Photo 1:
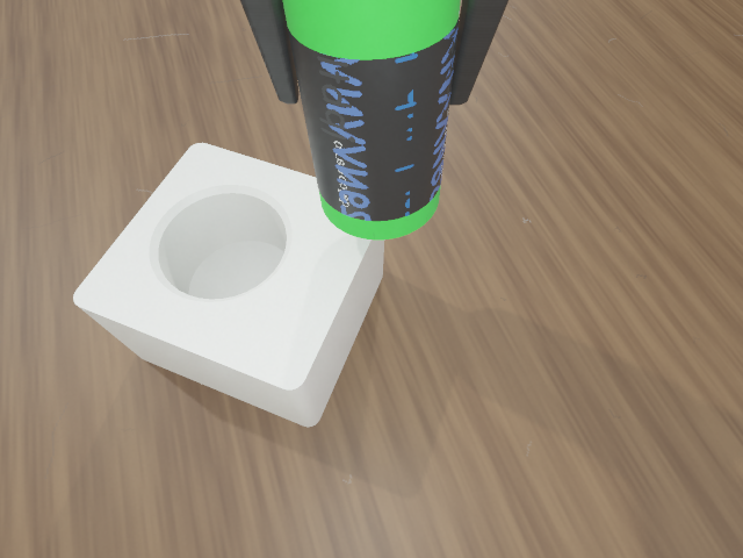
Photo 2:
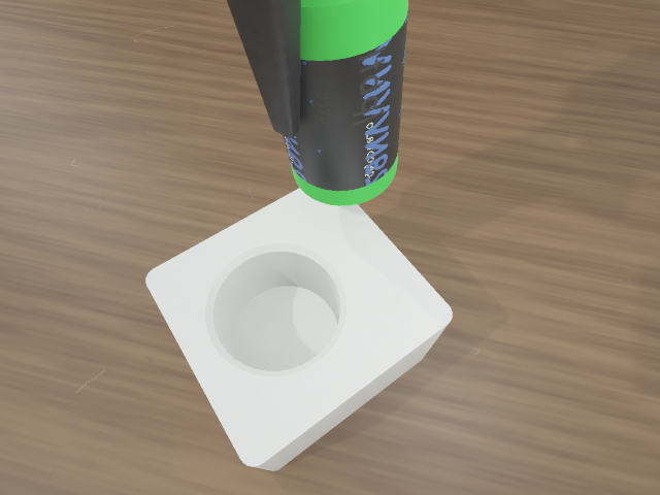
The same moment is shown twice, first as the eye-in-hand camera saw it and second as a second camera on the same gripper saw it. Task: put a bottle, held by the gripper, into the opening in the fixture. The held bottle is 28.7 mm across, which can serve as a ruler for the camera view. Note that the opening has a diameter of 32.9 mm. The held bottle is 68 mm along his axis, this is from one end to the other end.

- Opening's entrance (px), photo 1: [221, 239]
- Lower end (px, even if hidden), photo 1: [380, 199]
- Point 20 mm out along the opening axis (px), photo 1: [196, 187]
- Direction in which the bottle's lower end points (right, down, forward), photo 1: [0.04, 0.56, 0.83]
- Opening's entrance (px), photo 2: [276, 304]
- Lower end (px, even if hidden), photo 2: [344, 168]
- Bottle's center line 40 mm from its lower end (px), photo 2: [332, 34]
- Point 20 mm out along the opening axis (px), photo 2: [266, 269]
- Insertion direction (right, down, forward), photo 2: [0.00, 0.49, 0.87]
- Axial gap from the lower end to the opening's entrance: 10 mm
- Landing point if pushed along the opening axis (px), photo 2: [343, 189]
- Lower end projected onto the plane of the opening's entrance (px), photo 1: [379, 222]
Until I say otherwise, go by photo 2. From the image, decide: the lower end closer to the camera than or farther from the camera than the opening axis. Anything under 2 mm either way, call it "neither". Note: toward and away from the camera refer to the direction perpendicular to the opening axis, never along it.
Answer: Farther
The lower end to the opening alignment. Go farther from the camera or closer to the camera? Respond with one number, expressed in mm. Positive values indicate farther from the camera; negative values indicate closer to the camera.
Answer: -35
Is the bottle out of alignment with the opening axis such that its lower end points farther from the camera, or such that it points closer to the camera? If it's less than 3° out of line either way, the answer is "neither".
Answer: neither
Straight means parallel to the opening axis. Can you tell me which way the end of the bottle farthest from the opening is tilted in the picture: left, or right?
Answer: Left
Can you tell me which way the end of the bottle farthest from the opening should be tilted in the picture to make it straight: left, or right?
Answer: Right
